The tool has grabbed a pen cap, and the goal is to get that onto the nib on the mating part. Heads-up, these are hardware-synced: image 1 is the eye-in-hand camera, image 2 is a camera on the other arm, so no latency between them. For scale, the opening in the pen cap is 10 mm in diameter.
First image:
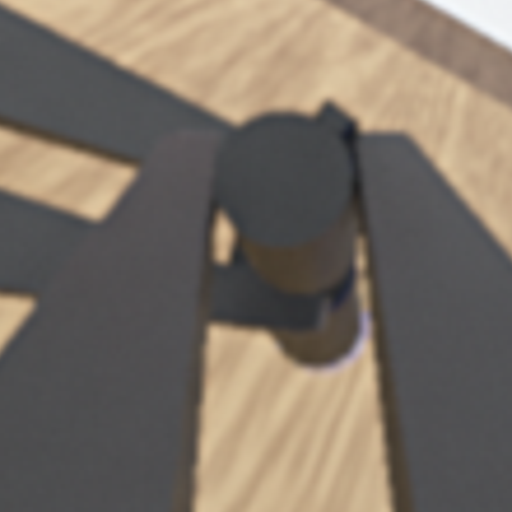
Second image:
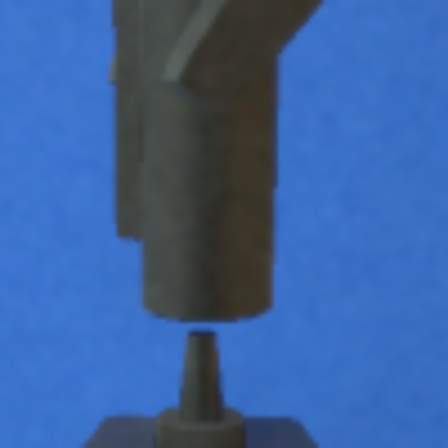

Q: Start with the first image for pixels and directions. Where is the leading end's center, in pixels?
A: [301, 237]
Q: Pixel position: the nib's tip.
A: [281, 229]
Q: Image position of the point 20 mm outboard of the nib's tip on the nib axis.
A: [267, 190]
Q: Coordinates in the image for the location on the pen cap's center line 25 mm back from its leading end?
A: [285, 188]
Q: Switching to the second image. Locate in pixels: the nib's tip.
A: [201, 332]
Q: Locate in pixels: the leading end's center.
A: [206, 307]
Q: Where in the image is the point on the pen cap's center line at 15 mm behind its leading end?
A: [208, 141]
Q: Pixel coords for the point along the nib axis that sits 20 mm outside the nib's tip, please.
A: [203, 105]
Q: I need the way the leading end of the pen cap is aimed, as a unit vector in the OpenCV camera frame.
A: [0.01, 0.95, 0.32]
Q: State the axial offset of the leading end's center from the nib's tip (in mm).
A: 2 mm
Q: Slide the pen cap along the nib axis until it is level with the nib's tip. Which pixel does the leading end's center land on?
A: [206, 325]
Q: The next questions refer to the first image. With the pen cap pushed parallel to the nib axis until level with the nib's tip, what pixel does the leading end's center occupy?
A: [302, 240]
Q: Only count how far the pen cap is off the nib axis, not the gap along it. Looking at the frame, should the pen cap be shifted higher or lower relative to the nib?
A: Higher
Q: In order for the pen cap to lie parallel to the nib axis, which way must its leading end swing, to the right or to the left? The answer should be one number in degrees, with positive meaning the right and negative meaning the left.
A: -0.2
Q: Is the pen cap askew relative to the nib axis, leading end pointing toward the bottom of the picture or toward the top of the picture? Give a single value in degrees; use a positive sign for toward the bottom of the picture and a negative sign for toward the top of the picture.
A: 0.0
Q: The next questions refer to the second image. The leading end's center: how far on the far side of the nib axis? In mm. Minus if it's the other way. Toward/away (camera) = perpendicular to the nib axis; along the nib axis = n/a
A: 3
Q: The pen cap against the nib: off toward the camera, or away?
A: away
